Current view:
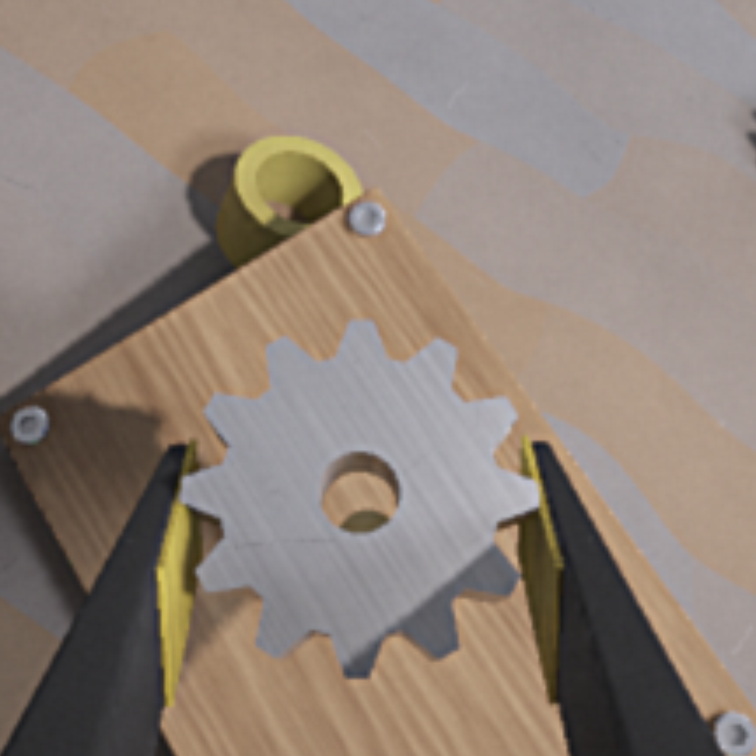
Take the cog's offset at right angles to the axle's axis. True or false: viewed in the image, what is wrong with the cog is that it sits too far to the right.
False
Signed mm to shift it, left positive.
-1 mm
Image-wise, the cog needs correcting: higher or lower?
Lower
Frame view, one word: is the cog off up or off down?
up
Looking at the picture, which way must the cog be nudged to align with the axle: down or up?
Down
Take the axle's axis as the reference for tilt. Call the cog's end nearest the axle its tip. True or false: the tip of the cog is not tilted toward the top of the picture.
False
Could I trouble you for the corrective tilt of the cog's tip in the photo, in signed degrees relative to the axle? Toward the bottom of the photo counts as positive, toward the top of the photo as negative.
+5°
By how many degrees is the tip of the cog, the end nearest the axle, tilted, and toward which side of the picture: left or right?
4° to the left
